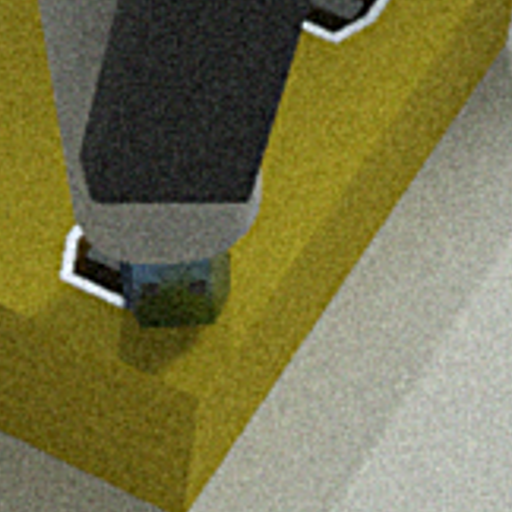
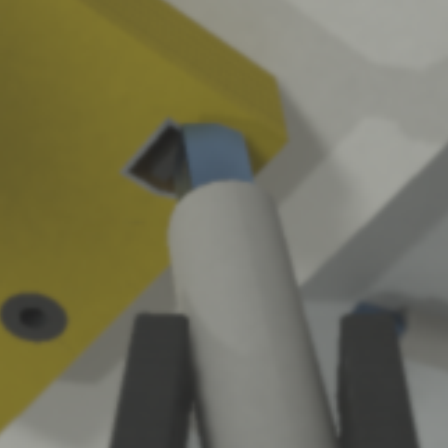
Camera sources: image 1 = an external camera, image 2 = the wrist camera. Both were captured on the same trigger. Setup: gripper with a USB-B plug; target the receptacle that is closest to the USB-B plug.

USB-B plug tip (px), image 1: [177, 286]
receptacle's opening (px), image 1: [130, 256]
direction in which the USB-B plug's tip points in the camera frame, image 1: [0.13, 0.48, 0.87]
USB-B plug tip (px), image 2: [207, 147]
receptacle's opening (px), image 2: [173, 164]
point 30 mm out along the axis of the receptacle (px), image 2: [176, 342]
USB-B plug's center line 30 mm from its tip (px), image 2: [249, 356]
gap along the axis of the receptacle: 0.9 mm
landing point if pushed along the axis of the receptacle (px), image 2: [207, 143]
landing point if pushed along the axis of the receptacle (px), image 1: [176, 294]

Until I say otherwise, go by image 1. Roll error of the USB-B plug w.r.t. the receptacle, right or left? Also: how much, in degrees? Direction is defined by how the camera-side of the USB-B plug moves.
right, 29°

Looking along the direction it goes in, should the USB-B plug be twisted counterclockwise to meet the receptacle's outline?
No.

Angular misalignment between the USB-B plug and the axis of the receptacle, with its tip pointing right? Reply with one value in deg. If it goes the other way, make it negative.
+7

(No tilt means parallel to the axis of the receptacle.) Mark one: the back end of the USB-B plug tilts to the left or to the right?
left

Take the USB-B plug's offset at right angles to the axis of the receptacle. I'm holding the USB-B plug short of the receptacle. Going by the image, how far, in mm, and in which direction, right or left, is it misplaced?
3.8 mm, right

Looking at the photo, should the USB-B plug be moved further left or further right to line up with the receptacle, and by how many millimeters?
Further left, 3.8 mm

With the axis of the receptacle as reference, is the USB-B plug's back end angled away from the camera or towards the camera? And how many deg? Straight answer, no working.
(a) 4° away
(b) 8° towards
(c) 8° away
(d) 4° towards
b

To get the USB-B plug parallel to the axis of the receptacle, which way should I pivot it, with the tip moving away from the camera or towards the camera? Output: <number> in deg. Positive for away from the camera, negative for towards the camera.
-8

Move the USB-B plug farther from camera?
Yes

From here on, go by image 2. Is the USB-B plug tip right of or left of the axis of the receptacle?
right

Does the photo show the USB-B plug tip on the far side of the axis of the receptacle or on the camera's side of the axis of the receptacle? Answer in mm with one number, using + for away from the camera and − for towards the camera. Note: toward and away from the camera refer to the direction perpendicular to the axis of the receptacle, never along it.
-2.8

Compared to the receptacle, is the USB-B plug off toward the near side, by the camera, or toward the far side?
Toward the near side, 2.8 mm.

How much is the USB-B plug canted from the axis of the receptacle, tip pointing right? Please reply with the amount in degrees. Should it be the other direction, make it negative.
-5

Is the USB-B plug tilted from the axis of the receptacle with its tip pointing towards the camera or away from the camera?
towards
